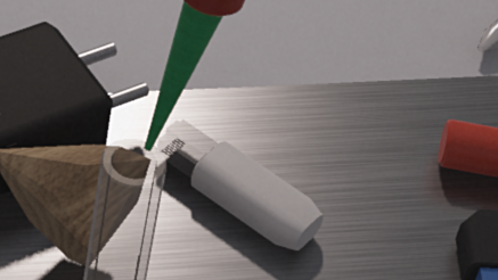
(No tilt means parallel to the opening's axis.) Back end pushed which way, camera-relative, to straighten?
Toward the camera.

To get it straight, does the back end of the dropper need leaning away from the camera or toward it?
Toward the camera

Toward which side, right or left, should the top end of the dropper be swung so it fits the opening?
left

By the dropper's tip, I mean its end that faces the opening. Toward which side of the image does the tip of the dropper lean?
Left

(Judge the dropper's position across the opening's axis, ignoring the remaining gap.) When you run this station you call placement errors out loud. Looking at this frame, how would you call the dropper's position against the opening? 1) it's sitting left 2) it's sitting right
2

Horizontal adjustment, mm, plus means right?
-3 mm

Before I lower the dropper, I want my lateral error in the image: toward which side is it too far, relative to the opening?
The right.

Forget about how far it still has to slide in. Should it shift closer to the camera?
No
